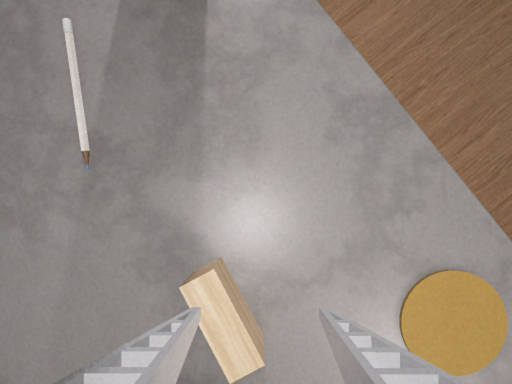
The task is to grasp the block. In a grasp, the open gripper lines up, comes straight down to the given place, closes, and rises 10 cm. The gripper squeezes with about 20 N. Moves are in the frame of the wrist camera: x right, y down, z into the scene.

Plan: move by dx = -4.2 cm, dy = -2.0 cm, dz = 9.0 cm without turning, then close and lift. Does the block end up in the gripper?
No.
